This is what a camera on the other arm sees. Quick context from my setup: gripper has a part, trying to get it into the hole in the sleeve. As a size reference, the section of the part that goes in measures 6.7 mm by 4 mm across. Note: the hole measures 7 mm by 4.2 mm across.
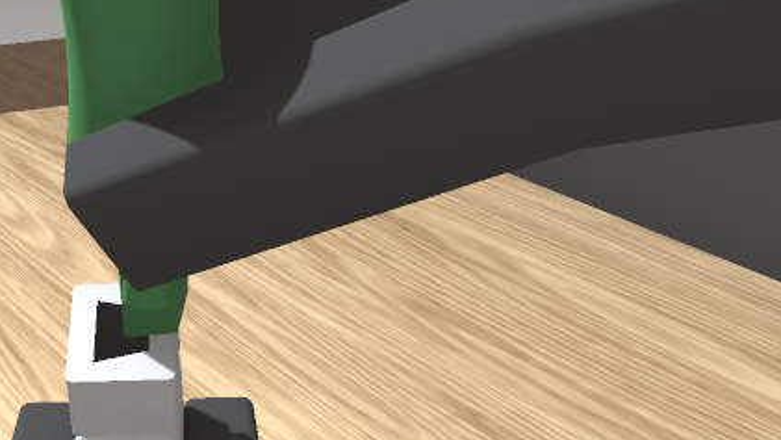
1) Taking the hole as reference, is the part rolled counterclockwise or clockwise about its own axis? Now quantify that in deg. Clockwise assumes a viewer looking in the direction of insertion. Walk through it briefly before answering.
Across its tip, its midline runs from (133, 307) to (183, 312)
Matched to the hole, that would run from (132, 310) to (183, 309)
So it's rolled about 10° clockwise
Final answer: clockwise, 10°

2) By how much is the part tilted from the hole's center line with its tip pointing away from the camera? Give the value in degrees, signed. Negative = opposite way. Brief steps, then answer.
Tip at (158, 310)
20 mm back along its center line: (147, 107)
If it were straight, that would be at (142, 92)
The difference has a component of 14.5 px closer to the camera
At about 8.3 px/mm, that's 14.5 / 8.3 = 1.7 mm
Its back end leans asin(1.7 / 20) = 5° that way, so its tip points farther from the camera
Final answer: 5

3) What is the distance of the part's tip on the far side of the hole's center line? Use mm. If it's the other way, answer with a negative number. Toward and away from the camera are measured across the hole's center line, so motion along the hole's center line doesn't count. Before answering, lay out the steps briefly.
Tip at (158, 310), hole at (122, 330)
Gap along the axis ≈ 0.4 mm
Pushed straight in, it lands at (158, 313)
Its miss has a component of 13.5 px farther from the camera
Scale that way ≈ 8.76 px/mm
Offset = 13.5 / 8.76 = 1.5 mm
Final answer: 1.5
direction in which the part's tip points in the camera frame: [0.03, 0.69, 0.73]
